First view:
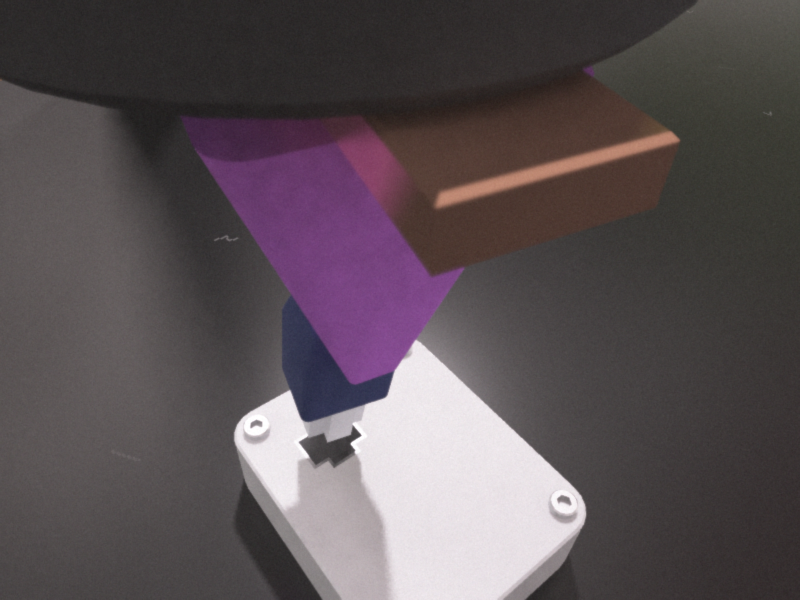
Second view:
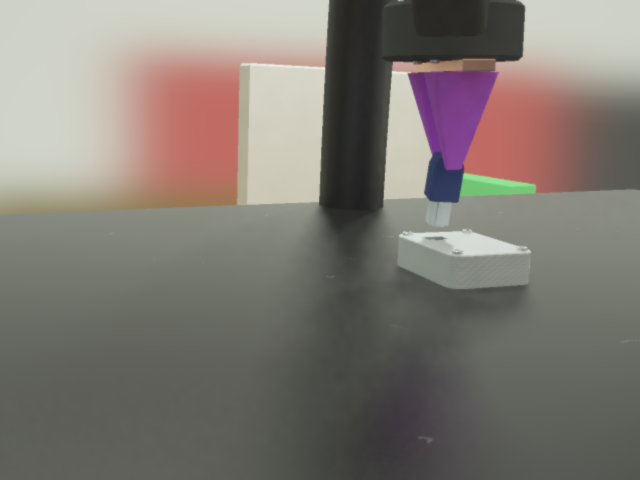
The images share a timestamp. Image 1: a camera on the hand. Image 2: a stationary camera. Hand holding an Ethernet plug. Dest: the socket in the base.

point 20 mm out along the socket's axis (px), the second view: (437, 203)
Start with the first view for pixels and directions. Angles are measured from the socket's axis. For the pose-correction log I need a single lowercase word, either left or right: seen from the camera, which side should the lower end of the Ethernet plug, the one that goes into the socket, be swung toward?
right
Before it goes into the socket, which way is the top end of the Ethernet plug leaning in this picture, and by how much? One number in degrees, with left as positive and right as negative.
-5°
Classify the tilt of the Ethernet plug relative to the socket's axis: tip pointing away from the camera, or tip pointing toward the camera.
away
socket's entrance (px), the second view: (435, 238)
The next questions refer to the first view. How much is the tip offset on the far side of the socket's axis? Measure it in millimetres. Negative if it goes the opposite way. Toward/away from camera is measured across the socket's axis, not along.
0.1
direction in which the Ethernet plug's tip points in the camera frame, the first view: [-0.16, 0.58, 0.80]
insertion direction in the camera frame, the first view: [-0.05, 0.71, 0.70]
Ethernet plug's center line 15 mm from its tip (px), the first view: (335, 380)
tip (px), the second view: (436, 223)
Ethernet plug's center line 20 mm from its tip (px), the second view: (442, 190)
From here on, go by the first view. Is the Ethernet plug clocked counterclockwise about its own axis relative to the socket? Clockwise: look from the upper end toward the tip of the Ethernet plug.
no
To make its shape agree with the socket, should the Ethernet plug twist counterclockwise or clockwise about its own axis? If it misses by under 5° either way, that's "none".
counterclockwise
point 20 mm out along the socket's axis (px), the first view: (326, 381)
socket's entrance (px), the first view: (330, 438)
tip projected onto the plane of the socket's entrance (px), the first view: (331, 438)
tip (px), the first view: (330, 415)
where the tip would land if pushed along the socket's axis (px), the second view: (435, 238)
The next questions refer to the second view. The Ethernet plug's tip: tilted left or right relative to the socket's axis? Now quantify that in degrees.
6° left
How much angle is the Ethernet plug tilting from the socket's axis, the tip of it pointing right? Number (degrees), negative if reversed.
-6
